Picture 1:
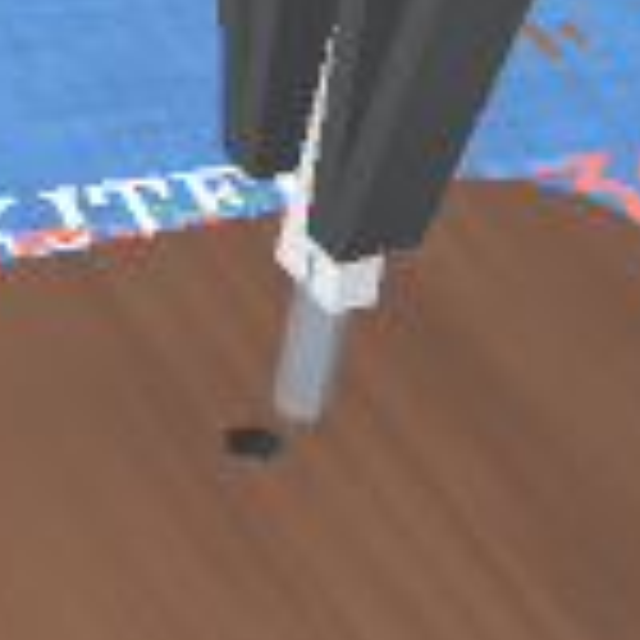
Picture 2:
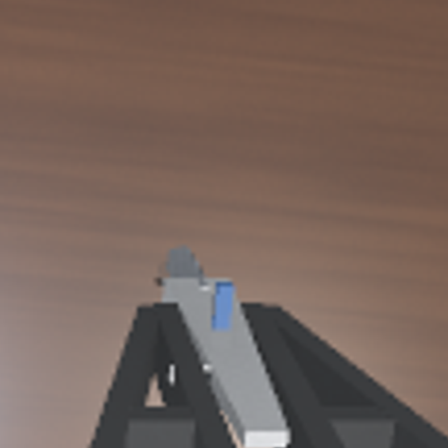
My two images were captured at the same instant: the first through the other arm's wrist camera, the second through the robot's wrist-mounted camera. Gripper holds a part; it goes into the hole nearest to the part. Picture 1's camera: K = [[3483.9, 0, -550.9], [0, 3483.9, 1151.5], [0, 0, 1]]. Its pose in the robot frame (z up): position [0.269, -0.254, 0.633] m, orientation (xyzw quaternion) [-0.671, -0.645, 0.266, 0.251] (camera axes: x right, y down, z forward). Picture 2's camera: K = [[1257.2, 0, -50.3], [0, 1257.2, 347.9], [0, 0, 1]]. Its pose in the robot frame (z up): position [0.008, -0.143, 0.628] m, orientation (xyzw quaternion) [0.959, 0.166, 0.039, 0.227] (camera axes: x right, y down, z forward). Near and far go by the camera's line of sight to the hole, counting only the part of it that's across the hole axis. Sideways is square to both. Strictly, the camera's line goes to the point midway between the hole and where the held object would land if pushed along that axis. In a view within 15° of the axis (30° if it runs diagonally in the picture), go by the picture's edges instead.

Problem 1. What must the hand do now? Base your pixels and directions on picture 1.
Turn the part 6° clockwise, as seen from its back end. Shift the part 3 mm to the left and 2 mm nearer to the camera. Then push it straight in.
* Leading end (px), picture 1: [298, 406]
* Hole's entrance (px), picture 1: [253, 442]
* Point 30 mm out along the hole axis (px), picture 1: [313, 75]
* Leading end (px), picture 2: [180, 259]
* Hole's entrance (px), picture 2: [172, 274]
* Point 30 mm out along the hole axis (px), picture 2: [215, 384]
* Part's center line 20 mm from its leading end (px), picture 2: [210, 322]
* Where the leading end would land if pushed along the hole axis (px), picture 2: [177, 251]
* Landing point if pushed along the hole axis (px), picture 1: [294, 434]
